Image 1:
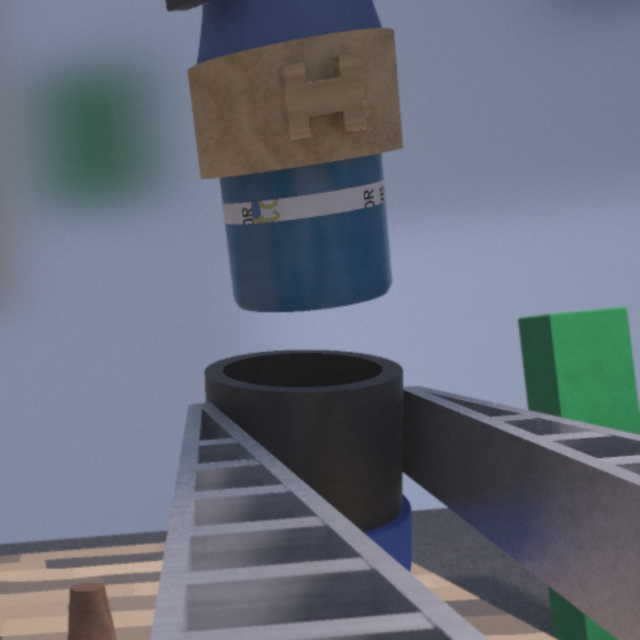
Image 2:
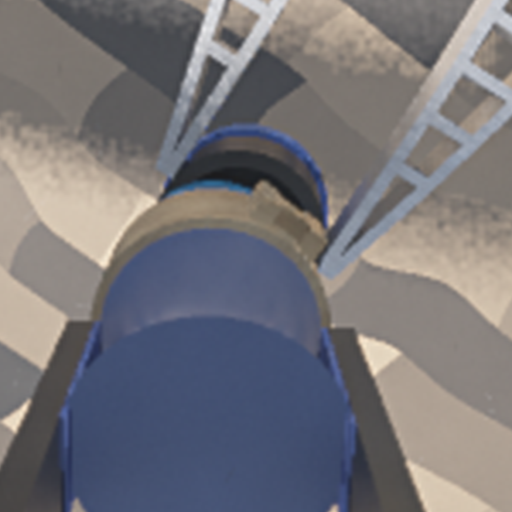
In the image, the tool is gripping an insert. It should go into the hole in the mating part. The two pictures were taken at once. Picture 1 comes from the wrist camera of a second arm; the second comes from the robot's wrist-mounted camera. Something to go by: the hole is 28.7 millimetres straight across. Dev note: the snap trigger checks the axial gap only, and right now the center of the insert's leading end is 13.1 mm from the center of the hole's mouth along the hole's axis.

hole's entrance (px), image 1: [300, 368]
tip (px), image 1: [311, 297]
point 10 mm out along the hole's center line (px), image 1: [299, 316]
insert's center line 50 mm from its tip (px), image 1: [283, 22]
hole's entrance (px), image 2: [237, 236]
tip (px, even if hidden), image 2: [212, 252]
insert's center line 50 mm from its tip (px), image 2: [210, 345]
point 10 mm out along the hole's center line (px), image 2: [235, 247]
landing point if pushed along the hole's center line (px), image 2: [217, 237]
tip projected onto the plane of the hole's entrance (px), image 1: [312, 364]

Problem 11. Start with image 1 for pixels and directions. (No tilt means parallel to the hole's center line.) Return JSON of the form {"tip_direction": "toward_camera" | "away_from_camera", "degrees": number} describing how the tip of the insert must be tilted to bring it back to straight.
{"tip_direction": "toward_camera", "degrees": 2}

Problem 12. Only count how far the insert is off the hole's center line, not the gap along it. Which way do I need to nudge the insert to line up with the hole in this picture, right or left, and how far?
Left, 2.2 mm

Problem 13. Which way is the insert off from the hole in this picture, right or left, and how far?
Right, 2.2 mm

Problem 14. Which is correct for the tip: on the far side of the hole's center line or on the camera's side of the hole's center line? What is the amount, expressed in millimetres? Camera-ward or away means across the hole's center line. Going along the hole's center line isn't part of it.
far side, 3.4 mm

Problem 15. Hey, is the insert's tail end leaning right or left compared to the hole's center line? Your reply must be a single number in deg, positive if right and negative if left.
-4

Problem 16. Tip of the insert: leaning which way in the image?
Right
